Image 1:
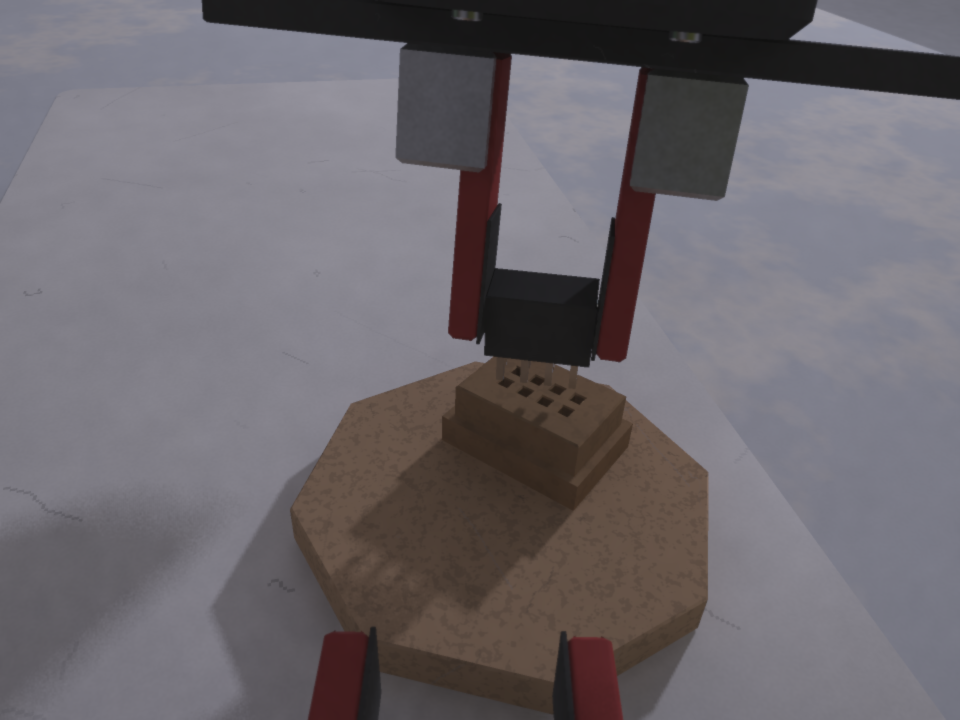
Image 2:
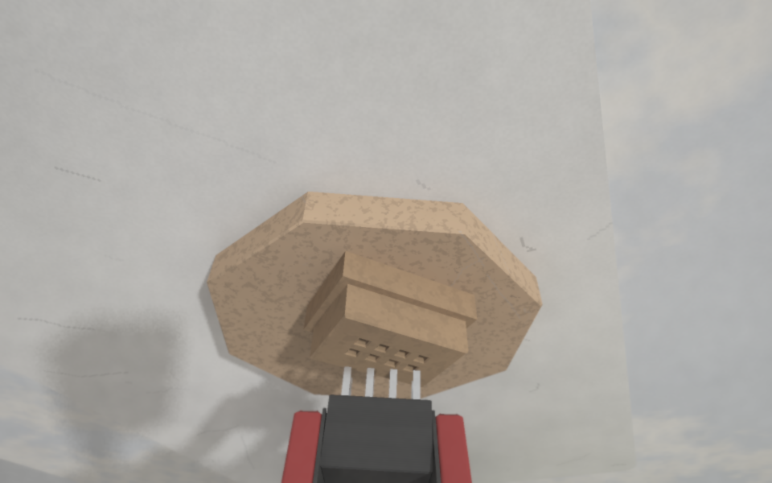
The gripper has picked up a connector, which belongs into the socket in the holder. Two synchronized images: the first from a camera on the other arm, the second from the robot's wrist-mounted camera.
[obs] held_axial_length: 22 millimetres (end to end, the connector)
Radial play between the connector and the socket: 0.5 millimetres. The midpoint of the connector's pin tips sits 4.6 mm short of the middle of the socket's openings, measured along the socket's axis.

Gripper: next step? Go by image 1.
Turn the connector 26° clockwise, as seen from its back end. Move the connector 1.2 mm to the right and 0.5 mm away from the viewer. Then guide it straight in.
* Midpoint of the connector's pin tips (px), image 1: (537, 374)
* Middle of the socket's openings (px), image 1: (541, 390)
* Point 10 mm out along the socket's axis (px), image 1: (545, 353)
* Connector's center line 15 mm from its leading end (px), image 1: (541, 316)
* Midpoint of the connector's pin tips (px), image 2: (382, 375)
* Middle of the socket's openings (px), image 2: (387, 356)
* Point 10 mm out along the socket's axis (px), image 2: (386, 397)
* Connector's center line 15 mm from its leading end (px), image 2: (378, 443)
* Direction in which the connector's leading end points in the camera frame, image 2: [0.05, -0.75, 0.66]
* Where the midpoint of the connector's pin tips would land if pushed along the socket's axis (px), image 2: (382, 357)
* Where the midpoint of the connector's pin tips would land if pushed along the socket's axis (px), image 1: (535, 391)

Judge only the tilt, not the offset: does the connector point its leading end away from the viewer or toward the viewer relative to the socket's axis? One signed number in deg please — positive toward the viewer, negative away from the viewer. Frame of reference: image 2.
1
